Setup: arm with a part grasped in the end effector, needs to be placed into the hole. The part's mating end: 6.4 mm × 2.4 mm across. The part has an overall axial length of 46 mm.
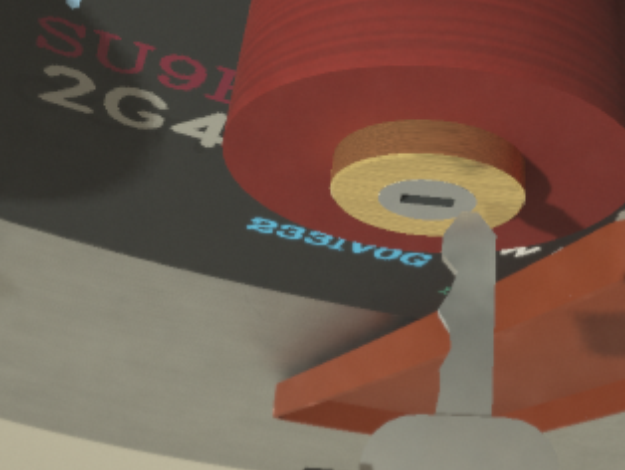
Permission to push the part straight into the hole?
Not yet. Roll the part 8° clockwise, as seen from its rear end. Shift the part 5 mm to the left and 3 mm further from the camera. Then guide it straight in.

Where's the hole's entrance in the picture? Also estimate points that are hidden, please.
[427, 200]

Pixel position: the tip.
[469, 215]

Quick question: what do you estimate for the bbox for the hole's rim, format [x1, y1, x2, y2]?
[399, 193, 455, 207]

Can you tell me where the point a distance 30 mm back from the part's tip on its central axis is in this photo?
[459, 462]

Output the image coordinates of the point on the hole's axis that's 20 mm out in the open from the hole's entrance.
[418, 353]

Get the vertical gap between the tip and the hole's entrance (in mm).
3 mm

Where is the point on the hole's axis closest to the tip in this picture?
[425, 224]

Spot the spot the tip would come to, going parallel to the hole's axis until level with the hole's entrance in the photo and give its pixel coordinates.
[470, 191]

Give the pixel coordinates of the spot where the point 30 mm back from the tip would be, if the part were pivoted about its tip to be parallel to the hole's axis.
[460, 462]
